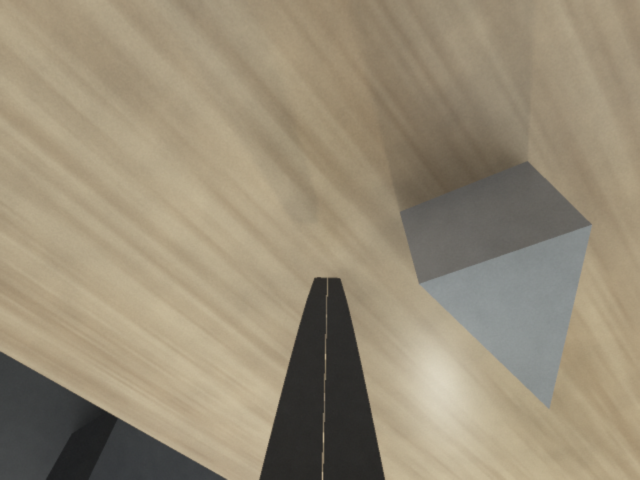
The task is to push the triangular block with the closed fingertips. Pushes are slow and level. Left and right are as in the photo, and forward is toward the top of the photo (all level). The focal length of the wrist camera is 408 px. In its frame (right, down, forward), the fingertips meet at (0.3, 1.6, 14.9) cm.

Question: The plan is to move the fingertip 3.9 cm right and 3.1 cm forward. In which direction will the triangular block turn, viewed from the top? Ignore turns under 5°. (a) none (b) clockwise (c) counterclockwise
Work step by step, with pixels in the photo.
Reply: The push goes from (327, 284) to (451, 212).
In the photo, it goes mostly right.
The center of mass is at (497, 274). Projected to the push's height, it's at (490, 262).
The push's line passes above the center of mass.
Pushing right, above the center of mass, turns it clockwise.
Answer: b

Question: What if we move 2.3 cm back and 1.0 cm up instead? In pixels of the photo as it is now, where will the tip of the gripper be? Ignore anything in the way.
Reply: (326, 347)
